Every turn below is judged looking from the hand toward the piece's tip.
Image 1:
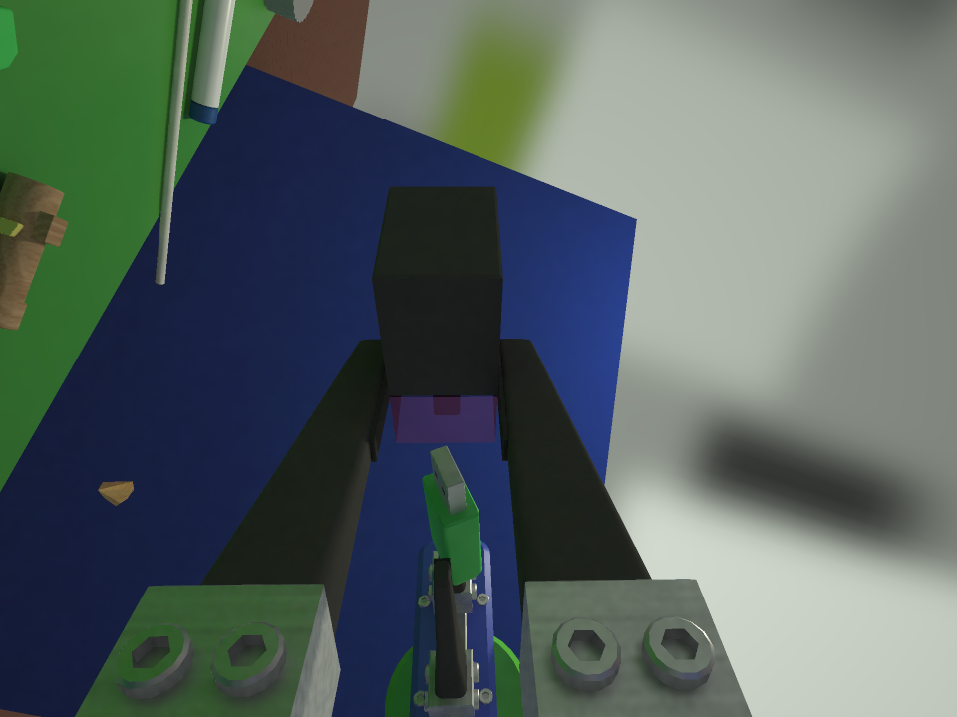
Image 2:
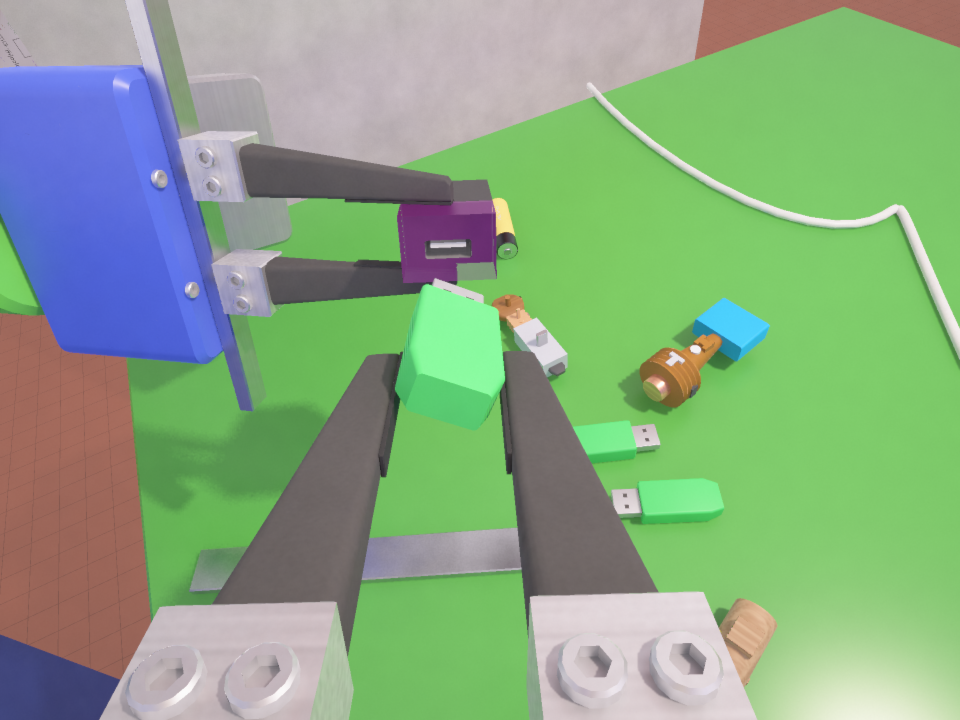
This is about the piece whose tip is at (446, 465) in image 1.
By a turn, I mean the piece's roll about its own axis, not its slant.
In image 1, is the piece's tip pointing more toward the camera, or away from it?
Toward
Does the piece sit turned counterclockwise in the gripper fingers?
No
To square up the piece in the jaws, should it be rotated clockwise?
No
